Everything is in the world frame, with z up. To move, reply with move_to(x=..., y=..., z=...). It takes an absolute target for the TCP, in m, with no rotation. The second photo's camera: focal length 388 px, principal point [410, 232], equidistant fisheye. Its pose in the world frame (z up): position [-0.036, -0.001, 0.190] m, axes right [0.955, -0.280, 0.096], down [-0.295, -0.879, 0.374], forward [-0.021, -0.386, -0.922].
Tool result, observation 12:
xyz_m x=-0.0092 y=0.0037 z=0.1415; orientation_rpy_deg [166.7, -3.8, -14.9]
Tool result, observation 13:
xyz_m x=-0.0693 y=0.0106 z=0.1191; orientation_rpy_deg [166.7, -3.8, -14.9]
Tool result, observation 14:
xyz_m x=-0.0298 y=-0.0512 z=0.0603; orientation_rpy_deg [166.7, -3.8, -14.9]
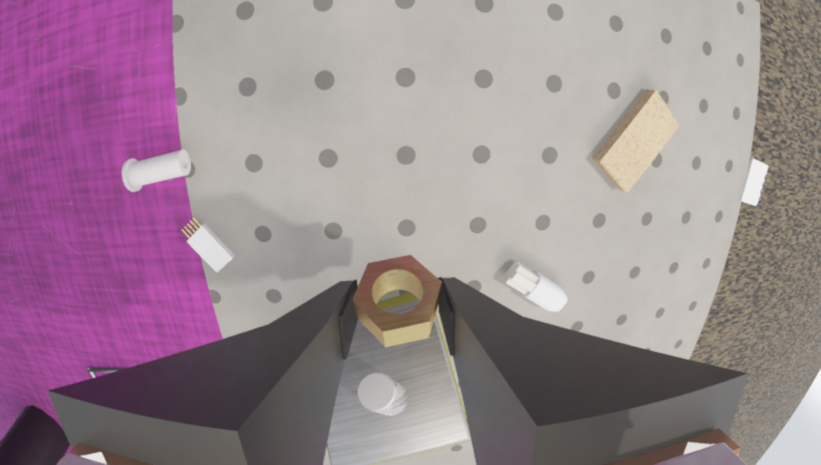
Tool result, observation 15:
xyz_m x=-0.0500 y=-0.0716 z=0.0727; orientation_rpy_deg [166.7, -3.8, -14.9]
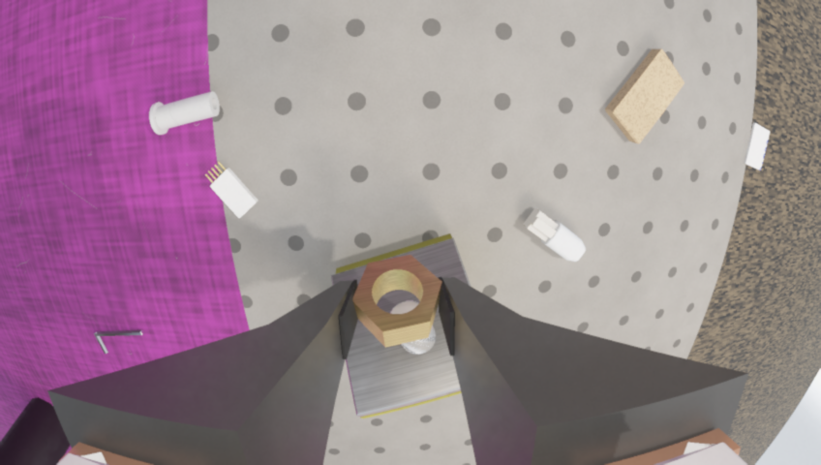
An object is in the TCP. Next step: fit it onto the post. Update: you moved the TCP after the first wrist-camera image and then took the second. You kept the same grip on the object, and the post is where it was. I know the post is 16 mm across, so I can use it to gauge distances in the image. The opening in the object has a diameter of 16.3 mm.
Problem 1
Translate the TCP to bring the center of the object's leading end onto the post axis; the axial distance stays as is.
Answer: move_to(x=-0.0491, y=-0.0714, z=0.0725)

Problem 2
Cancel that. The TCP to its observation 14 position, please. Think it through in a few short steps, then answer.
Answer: Now at x=-0.0500 y=-0.0716 z=0.0727
Move by x=0.0202 y=0.0204 z=-0.0124
x: -0.0500 + 0.0202 = -0.0298
y: -0.0716 + 0.0204 = -0.0512
z: 0.0727 - 0.0124 = 0.0603
So: move_to(x=-0.0298, y=-0.0512, z=0.0603)

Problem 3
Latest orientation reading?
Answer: [166.7, -3.8, -14.9]

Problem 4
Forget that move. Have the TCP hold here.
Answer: move_to(x=-0.0500, y=-0.0716, z=0.0727)
